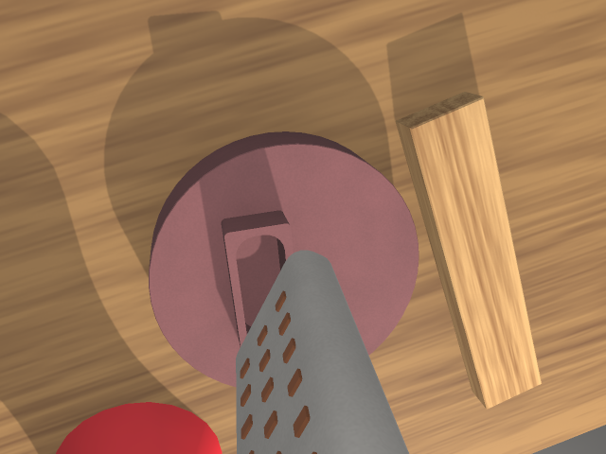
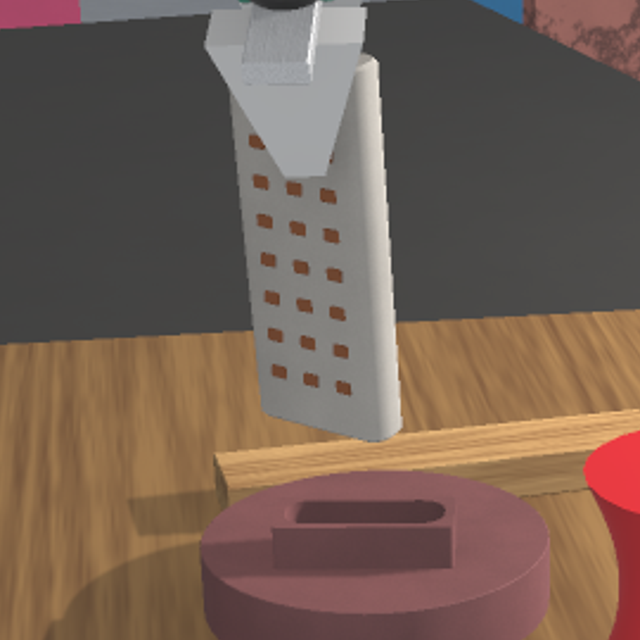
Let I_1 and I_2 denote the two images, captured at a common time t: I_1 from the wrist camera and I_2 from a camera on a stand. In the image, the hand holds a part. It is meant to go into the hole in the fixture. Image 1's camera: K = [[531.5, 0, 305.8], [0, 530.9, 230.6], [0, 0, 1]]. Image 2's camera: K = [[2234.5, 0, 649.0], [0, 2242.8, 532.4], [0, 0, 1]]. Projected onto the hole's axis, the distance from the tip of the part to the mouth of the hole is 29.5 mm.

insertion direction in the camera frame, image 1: [-0.22, -0.37, 0.90]
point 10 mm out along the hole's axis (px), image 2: x=363, y=481

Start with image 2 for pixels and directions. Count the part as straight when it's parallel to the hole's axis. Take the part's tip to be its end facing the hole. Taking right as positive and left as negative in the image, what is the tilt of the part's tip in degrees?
2°

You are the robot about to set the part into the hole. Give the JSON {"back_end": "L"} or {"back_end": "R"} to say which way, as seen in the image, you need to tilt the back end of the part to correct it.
{"back_end": "R"}
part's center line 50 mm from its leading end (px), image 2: x=318, y=267
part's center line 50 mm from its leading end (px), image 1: x=301, y=425
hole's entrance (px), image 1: x=265, y=296

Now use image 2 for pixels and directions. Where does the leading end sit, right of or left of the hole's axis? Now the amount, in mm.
left, 9.1 mm

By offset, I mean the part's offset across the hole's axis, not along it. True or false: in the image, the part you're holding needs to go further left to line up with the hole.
False
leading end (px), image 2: x=331, y=420
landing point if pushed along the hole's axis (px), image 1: x=267, y=273
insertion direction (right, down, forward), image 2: [-0.02, 0.91, 0.41]

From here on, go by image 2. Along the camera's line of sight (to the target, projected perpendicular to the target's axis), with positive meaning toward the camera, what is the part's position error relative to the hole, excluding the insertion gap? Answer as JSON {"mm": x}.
{"mm": -2.5}
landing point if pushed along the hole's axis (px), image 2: x=335, y=509
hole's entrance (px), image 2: x=364, y=511
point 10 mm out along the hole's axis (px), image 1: x=270, y=310

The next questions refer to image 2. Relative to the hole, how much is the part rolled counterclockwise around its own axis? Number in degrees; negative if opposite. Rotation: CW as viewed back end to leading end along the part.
-32

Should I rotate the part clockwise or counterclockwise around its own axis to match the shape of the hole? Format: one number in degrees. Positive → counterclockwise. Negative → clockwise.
32

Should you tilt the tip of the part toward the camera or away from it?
toward

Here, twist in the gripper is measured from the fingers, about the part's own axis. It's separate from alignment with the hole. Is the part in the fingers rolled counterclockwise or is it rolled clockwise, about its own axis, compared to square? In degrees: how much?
clockwise, 31°
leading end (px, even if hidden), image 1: x=282, y=314

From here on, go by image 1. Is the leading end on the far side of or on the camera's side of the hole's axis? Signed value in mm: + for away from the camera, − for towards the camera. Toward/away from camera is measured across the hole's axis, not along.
-8.8

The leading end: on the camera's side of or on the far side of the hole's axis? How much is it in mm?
camera's side, 8.8 mm
